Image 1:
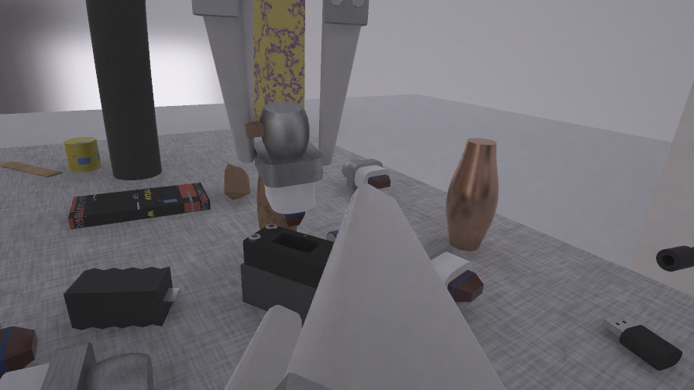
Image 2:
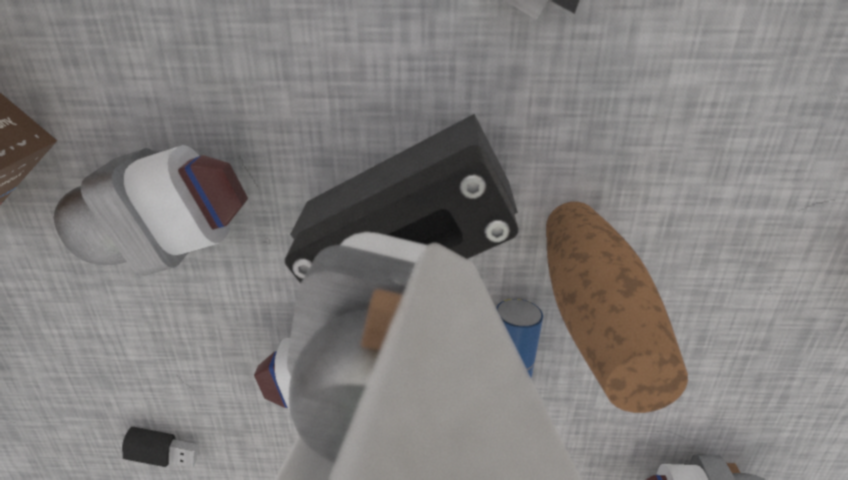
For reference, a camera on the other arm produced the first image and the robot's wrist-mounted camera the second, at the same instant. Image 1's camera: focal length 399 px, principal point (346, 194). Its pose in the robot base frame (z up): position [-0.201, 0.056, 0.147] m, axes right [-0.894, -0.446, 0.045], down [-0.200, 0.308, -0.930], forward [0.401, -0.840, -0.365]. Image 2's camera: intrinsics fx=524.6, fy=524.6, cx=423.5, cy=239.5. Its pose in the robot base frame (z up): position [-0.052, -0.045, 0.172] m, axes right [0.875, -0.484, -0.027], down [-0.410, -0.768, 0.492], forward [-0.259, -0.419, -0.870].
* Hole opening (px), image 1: (296, 242)
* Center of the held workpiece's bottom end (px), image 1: (291, 219)
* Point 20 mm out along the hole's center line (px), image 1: (296, 209)
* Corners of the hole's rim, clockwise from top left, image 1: (270, 241), (284, 232), (321, 243), (309, 253)
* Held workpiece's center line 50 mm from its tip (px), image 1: (284, 127)
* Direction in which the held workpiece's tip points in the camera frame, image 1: [0.00, 0.90, 0.44]
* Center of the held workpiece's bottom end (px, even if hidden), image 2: (405, 257)
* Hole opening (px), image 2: (418, 241)
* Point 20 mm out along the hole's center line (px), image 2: (416, 280)
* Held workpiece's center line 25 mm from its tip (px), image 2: (394, 310)
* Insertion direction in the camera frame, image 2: [0.03, -0.49, 0.87]
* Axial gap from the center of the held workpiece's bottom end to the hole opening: 16.0 mm
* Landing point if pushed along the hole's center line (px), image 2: (409, 228)
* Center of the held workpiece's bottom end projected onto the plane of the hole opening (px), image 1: (291, 246)
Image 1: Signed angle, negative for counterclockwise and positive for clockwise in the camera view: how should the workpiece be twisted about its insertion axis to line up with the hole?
-42.0°
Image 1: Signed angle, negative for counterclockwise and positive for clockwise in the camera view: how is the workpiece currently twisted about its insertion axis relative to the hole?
42.0°
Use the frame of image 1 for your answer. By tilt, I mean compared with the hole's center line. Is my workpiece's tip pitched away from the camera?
Yes.
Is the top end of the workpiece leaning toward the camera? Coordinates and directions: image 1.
Yes
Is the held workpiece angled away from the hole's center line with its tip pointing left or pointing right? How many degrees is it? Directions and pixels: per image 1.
Right, 3.0°
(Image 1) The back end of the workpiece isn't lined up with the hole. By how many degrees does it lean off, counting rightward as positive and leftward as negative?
-3.0°
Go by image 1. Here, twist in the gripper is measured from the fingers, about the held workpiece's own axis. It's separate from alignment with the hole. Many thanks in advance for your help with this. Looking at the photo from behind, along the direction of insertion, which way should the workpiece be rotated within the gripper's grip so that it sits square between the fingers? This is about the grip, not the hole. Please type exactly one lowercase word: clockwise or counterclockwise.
clockwise
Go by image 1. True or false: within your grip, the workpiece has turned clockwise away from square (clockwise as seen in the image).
False
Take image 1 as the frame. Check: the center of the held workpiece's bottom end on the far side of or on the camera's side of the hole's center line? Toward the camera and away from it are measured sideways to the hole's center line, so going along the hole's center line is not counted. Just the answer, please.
Camera's side
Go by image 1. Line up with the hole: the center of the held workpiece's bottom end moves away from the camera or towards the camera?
Away
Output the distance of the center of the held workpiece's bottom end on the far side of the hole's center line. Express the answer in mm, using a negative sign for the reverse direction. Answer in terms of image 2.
-4.0
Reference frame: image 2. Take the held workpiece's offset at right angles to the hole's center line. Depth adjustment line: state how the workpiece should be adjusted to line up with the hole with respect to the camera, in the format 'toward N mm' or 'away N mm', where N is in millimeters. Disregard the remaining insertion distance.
away 4.0 mm
